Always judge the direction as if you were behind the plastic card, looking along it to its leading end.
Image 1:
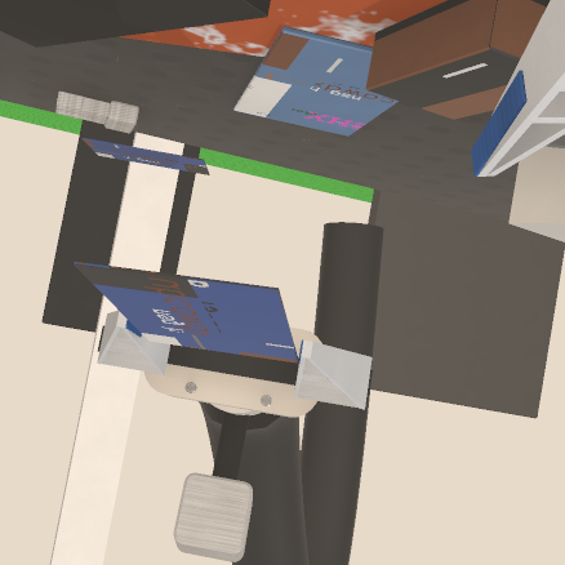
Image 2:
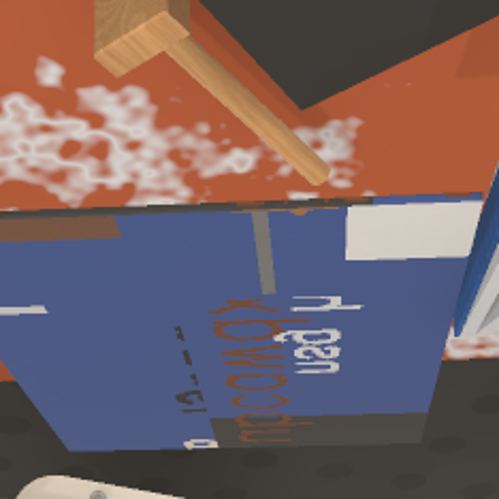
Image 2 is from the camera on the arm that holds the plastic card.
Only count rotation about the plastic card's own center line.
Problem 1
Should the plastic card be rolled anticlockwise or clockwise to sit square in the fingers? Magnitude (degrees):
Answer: 0.0 deg
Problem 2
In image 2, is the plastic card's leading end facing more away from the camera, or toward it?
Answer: away
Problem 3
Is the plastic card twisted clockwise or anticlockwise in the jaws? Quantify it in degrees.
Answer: 0.0 deg
